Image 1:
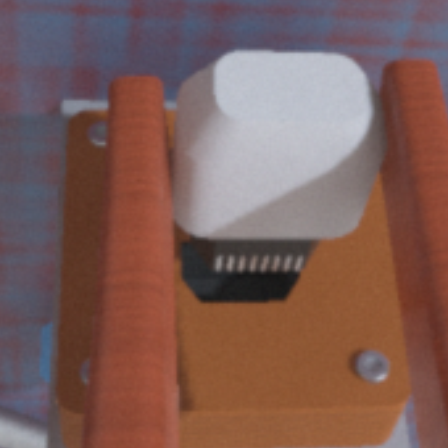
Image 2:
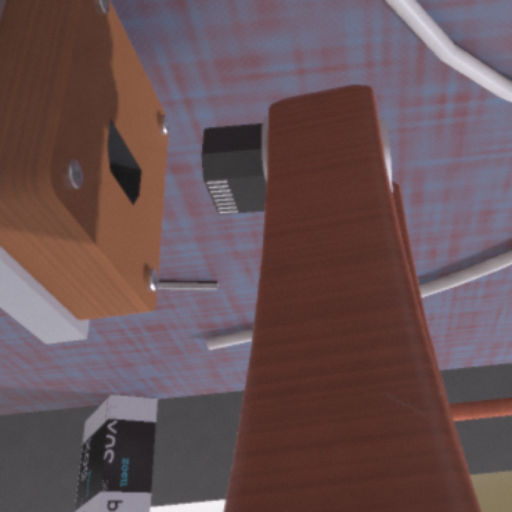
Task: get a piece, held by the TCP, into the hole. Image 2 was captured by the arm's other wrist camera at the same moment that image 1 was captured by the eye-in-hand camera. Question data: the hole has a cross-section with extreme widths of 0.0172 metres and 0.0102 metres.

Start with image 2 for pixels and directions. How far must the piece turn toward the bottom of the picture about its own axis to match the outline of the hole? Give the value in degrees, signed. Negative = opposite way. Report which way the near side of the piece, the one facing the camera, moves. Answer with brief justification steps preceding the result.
Across its leading end, its midline runs from (210,198) to (214,155)
Matched to the hole, that would run from (210,198) to (214,155)
So it's rolled about 0°
Answer: 0
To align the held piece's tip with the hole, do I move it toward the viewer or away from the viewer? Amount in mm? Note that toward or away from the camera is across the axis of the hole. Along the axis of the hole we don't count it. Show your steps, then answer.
Image 2: leading end at (212,176), hole at (124,166)
Image 1: leading end at (254,237), hole at (240,271)
Let g be the gap along the axis, d the offset away from image 2's camera, and s the offset downward in image 2
s ≈ 4.0 mm
In image 2 it looks 15.2 mm out along the axis: 0.94 g + 0.33 d - 0.01 s = 15.2
In image 1 it looks 1.1 mm across the axis (right is positive): 0.67 d + 0.74 s = 1.1
Solving: g = 17.2 mm, d = -2.8 mm
Answer: 2.8 mm away
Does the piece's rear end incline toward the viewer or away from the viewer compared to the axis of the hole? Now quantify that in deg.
0 deg
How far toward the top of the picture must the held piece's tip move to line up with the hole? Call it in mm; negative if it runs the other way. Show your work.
Leading end at (212,176), hole at (124,166)
Gap along the axis ≈ 17.1 mm
Pushed straight in, it lands at (122,188)
Its miss has a component of 21.1 px toward the bottom of the picture
Scale that way ≈ 5.31 px/mm
Offset = 21.1 / 5.31 = 4.0 mm
Answer: 4.0
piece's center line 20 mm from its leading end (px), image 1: (274,153)
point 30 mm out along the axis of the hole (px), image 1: (260,148)
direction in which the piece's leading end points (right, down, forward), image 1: [-0.12, 0.56, 0.82]
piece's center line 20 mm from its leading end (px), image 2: (319,167)
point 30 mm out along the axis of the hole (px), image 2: (280,145)
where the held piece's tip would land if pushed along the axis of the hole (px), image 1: (244,301)
